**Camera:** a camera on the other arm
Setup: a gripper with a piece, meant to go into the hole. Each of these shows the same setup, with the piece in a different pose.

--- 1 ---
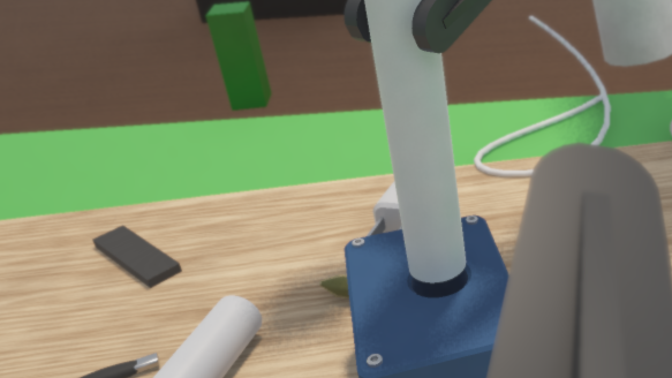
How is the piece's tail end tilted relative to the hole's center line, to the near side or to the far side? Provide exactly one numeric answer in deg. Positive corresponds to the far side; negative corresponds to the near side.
0
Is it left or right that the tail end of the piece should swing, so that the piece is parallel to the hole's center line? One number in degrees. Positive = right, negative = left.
0
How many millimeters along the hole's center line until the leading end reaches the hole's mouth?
5.2 mm

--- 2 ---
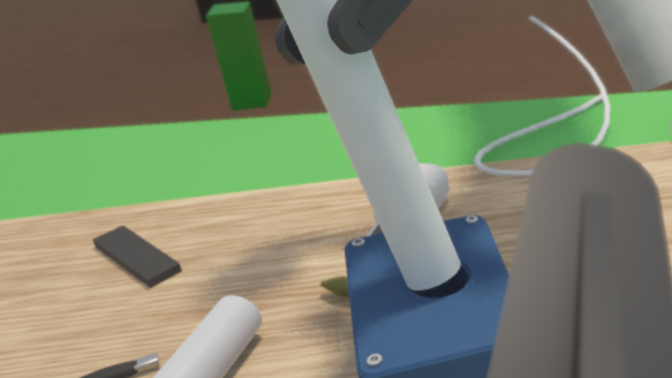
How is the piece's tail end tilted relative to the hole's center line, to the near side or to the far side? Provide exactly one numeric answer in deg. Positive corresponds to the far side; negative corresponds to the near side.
11
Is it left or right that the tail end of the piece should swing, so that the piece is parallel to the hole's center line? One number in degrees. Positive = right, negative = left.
14
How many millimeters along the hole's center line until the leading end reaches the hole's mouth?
3.0 mm

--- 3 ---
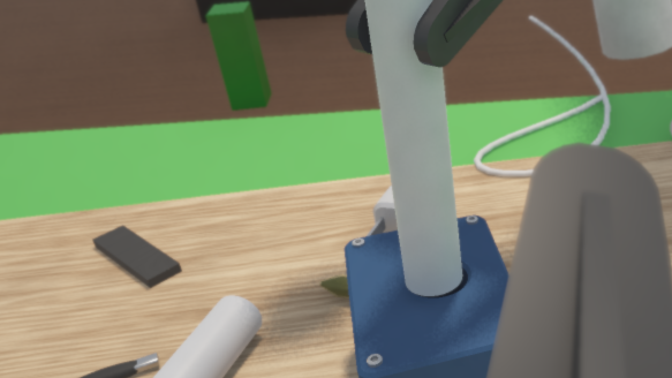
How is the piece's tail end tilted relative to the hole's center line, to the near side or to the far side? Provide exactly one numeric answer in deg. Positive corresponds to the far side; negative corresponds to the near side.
1
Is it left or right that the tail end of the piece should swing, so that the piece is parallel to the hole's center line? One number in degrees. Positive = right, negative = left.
-1
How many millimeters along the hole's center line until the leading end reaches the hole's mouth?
1.8 mm

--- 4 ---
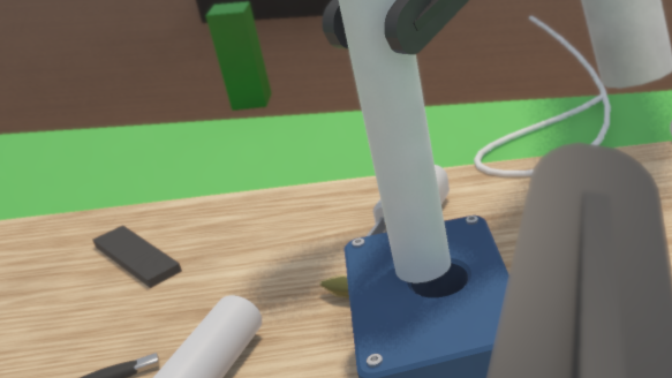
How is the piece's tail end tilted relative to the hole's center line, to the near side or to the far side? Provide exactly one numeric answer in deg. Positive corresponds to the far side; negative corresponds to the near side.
4
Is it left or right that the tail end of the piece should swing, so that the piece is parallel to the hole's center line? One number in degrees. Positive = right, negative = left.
2
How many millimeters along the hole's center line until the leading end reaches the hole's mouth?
0.8 mm

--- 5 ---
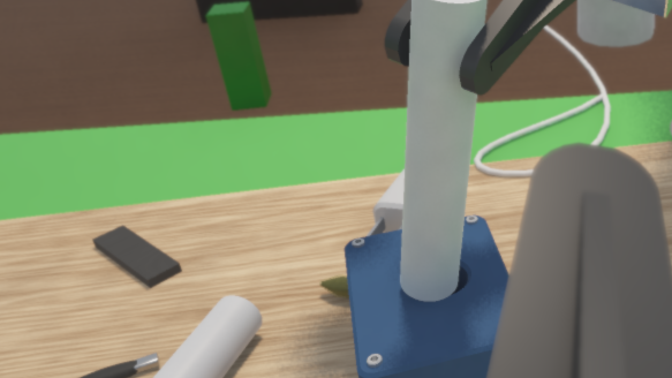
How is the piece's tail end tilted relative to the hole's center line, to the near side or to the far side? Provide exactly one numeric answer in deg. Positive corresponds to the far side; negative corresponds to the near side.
-8
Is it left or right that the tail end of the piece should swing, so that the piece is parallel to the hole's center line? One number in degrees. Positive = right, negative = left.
-9
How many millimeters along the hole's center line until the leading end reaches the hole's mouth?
2.2 mm

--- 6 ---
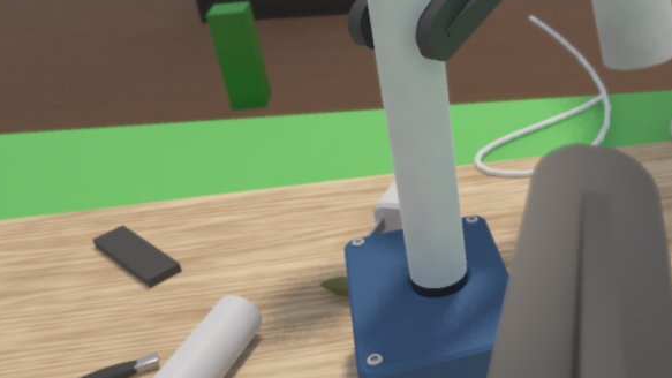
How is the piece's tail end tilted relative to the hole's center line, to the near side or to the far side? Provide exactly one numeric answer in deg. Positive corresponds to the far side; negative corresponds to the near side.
0
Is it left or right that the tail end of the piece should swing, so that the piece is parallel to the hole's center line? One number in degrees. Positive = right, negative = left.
0
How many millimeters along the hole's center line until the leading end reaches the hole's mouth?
2.9 mm
